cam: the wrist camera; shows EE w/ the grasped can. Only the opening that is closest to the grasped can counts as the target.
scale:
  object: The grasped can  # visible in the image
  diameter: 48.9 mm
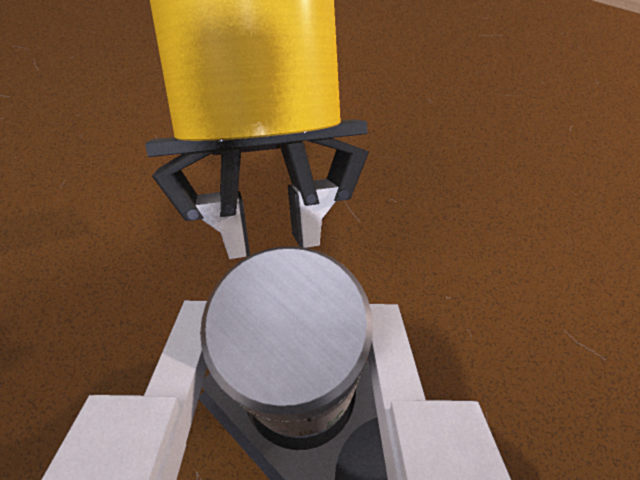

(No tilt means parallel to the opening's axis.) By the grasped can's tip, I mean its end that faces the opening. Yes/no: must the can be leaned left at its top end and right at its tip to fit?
no
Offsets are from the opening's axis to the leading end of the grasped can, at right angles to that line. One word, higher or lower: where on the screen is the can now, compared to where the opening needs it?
higher
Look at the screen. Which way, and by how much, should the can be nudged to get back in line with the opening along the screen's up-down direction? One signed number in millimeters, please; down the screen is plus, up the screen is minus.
+1 mm
